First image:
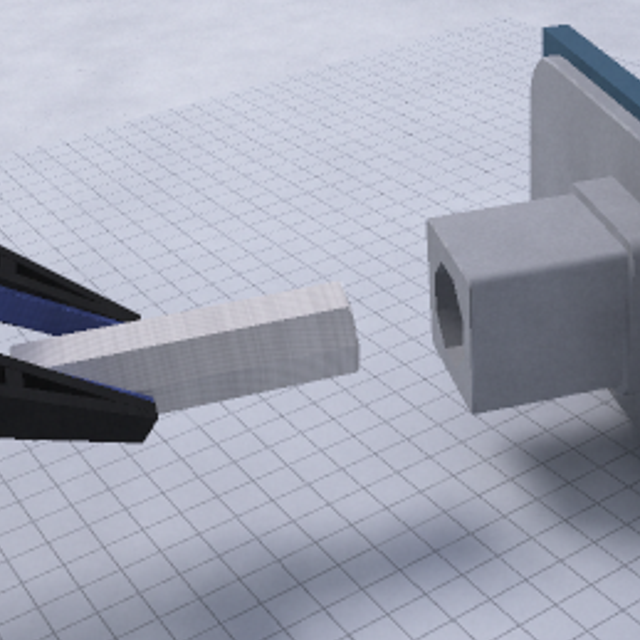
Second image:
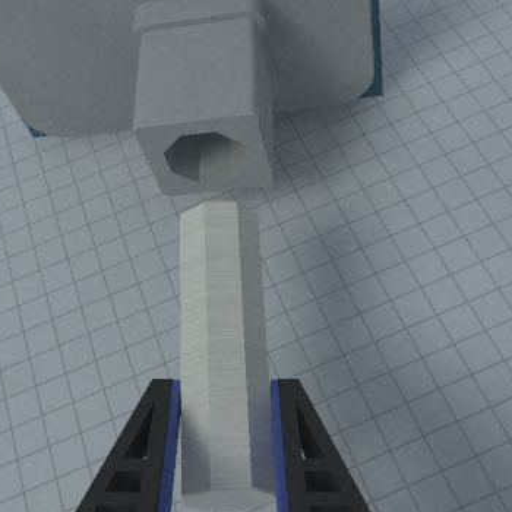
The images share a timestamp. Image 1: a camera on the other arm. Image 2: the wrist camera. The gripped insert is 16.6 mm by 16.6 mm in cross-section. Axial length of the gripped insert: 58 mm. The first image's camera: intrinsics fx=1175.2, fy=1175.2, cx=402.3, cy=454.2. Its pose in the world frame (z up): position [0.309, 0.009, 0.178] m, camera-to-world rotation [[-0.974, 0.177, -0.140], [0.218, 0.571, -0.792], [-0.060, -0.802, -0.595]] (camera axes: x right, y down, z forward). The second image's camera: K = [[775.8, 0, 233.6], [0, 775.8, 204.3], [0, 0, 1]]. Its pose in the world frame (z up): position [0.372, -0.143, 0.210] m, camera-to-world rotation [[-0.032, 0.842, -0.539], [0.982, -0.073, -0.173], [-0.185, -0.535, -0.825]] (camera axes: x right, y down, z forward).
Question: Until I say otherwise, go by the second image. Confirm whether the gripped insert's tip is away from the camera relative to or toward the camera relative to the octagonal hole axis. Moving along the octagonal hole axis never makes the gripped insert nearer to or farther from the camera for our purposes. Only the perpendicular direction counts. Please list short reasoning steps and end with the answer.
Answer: The second image: tip at (218, 221), octagonal hole at (206, 158)
The first image: tip at (347, 326), octagonal hole at (448, 315)
Let g be the gap along the axis, d the offset away from the second image's camera, and s the offset to the right in the second image
s ≈ 2.9 mm
In the second image it looks 13.6 mm out along the axis: 0.81 g + 0.59 d - 0.01 s = 13.6
In the first image it looks -1.3 mm across the axis (down is positive): 0.73 d + 0.69 s = -1.3
Solving: g = 20.1 mm, d = -4.5 mm
=> Toward

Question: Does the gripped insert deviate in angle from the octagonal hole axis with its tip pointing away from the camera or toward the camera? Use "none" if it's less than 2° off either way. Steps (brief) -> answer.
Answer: If it were straight, the gripped insert would be seen about 58° from end-on
It's seen about 58° from end-on
Its back end leans 58 - 58 = 0°
=> none

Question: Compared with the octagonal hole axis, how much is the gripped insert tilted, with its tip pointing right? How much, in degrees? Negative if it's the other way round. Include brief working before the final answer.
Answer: Tip at (218, 221)
50 mm back along its center line: (226, 454)
If it were straight, that would be at (215, 455)
The difference has a component of 11.3 px right
At about 5.5 px/mm, that's 11.3 / 5.5 = 2.1 mm
Its back end leans asin(2.1 / 50) = 2° that way, so its tip points left
=> -2
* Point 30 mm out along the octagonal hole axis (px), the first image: (293, 344)
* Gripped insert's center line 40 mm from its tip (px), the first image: (127, 372)
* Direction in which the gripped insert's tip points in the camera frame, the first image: [0.96, -0.22, 0.20]
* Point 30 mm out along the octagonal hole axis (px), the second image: (204, 271)
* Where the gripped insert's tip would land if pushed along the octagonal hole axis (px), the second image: (219, 147)
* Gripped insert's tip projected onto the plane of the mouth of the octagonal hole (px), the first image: (454, 307)
